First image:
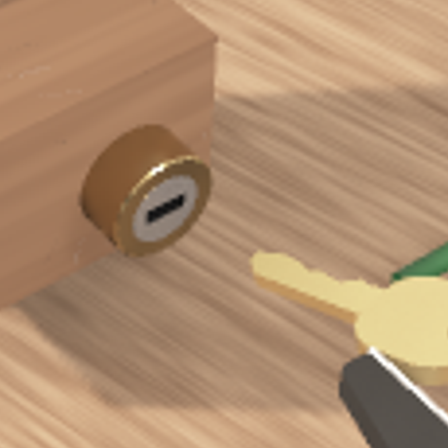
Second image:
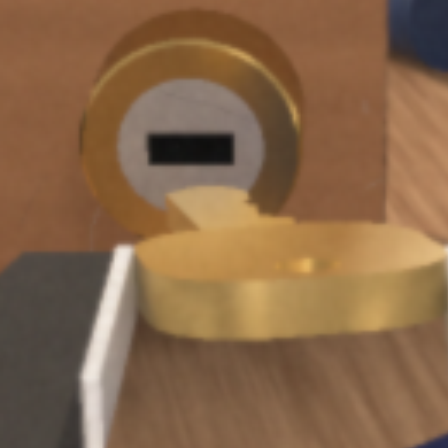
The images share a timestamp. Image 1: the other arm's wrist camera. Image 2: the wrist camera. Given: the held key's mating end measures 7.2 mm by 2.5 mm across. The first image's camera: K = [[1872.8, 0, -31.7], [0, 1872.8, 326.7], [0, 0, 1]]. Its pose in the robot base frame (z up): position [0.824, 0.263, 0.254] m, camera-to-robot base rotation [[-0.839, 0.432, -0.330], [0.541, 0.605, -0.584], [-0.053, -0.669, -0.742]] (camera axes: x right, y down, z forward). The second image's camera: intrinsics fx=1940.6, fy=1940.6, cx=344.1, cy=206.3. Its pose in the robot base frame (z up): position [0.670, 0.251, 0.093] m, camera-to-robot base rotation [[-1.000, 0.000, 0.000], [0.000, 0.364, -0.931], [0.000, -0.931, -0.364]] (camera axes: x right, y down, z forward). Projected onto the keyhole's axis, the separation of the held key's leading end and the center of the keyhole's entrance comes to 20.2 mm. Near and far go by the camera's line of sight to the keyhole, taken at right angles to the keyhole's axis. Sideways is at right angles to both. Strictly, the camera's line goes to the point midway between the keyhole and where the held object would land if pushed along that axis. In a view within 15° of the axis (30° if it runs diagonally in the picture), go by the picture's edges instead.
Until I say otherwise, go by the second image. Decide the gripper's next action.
Swing the held key's rear end 11° to the left and 15° further from the camera, pivoting on its tip. Move the held key 2 mm to the left and 3 mm further from the camera. Then push it straight in.
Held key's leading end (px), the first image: (254, 261)
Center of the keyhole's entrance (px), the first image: (165, 209)
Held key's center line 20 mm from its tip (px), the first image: (358, 302)
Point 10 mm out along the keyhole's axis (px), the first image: (201, 243)
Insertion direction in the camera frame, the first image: [-0.54, -0.61, 0.58]
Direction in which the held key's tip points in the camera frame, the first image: [-0.70, -0.33, 0.63]
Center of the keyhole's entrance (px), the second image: (190, 148)
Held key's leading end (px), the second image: (205, 201)
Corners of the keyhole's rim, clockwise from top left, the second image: (146, 131), (233, 131), (234, 164), (147, 164)
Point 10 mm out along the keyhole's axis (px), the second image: (182, 187)
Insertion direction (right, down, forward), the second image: [0.00, -0.36, 0.93]
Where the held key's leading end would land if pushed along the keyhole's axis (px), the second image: (220, 121)
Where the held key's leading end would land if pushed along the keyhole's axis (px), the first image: (178, 191)
